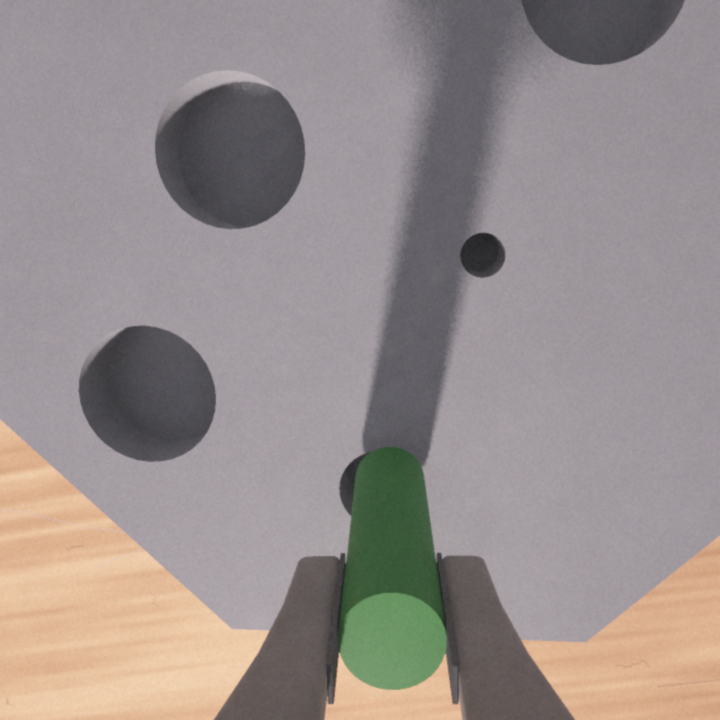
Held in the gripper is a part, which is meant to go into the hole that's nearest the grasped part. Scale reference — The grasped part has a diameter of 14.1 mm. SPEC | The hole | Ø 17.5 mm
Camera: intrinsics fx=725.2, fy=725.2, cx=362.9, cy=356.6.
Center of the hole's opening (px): [380, 490]
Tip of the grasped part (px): [389, 479]
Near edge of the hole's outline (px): [385, 451]
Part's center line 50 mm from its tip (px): [391, 616]
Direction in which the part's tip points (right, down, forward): [0.03, -0.21, 0.98]
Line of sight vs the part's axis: 21.8°
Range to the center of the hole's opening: 15.5 cm
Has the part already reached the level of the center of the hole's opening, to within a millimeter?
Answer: No
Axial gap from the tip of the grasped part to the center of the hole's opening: 3.1 mm
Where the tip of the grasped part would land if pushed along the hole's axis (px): [390, 473]
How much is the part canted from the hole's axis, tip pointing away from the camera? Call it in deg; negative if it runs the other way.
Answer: 0.4
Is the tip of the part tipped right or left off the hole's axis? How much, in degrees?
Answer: Left, 3.0°
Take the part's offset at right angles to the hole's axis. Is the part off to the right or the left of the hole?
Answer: It's off to the right.
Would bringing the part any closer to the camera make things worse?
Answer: Yes
